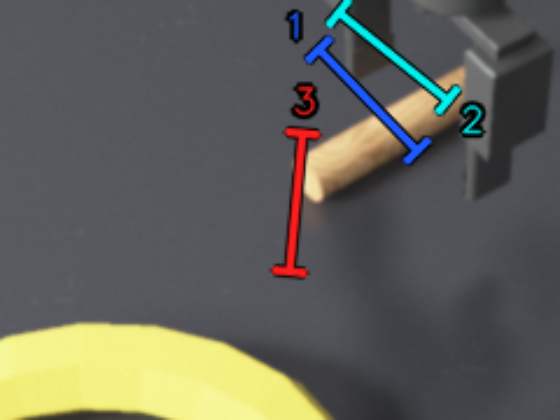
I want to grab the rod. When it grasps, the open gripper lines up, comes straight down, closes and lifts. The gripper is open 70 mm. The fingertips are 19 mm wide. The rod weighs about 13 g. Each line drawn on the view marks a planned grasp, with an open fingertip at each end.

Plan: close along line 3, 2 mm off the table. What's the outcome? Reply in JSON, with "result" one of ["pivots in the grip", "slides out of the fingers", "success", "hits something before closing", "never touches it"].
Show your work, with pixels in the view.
Open fingertips: (302, 133) and (289, 271)
Way in: clear.
The fingers overlap it by 15 mm from their tips.
They meet a corner or a slope.
That's too steep for friction to hold.
Answer: {"result": "slides out of the fingers"}
